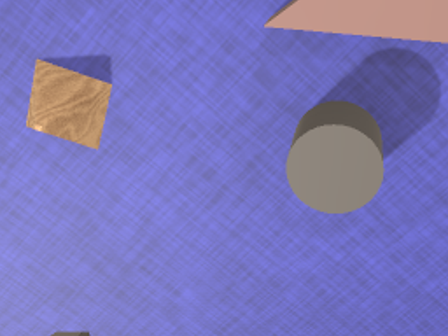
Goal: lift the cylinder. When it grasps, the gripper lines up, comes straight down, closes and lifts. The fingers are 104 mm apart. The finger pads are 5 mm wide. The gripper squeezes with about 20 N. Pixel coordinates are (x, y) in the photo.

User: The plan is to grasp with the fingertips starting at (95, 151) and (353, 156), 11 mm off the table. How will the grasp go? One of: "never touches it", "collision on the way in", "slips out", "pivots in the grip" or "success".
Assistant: collision on the way in
